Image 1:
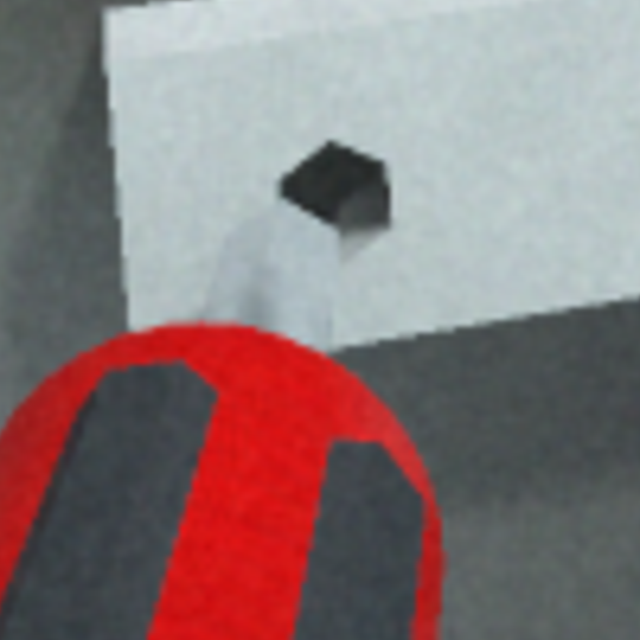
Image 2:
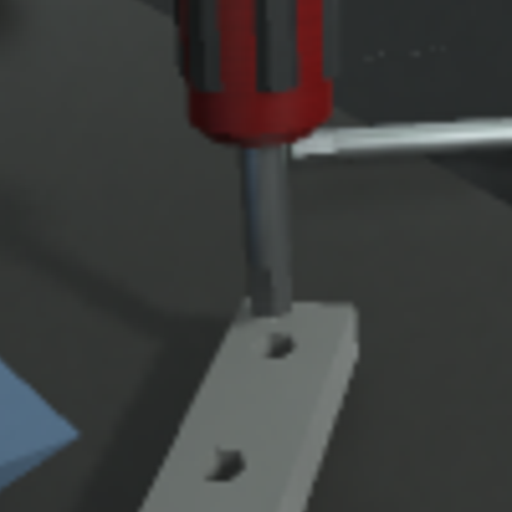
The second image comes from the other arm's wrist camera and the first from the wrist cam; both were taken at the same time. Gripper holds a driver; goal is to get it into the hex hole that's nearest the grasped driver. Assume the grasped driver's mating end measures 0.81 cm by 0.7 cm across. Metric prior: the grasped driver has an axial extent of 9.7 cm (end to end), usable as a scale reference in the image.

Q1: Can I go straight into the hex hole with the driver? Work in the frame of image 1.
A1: No. Swing the driver's rear end 10° right, pivoting on its leading end. Turn it 5° counterclockwise, as seen from its rear end. Shift the driver 3.9 mm right and 0.7 mm to the near side. Then push it straight in.

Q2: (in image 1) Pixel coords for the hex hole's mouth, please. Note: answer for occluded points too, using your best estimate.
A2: [335, 203]

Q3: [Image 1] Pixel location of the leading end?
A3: [283, 258]

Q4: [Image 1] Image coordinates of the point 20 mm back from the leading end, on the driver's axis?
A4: [243, 409]

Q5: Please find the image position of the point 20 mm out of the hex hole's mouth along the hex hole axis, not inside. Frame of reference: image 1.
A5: [365, 331]

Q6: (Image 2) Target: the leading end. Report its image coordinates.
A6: [271, 311]

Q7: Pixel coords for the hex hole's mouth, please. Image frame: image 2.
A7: [274, 346]

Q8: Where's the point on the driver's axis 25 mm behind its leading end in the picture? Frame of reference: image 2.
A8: [263, 176]

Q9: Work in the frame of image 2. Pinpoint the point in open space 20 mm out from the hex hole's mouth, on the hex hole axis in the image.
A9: [262, 250]

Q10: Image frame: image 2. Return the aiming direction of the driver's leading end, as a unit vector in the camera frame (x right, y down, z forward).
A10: [0.00, 0.91, 0.42]

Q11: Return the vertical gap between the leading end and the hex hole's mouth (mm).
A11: 4.8

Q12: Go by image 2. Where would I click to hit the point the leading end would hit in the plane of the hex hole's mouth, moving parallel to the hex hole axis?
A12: [273, 332]

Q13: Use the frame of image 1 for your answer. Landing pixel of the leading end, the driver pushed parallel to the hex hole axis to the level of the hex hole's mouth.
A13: [278, 229]

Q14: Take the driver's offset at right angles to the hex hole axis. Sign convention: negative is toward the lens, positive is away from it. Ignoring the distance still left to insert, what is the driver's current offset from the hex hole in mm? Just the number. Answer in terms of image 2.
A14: 4.0

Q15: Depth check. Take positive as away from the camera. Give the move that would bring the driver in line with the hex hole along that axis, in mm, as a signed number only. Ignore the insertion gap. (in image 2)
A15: -4.0

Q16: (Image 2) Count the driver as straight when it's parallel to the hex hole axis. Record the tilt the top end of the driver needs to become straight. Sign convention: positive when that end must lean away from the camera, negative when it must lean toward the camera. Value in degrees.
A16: -10°

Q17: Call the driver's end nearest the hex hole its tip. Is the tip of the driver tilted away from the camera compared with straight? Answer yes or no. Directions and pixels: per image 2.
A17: no
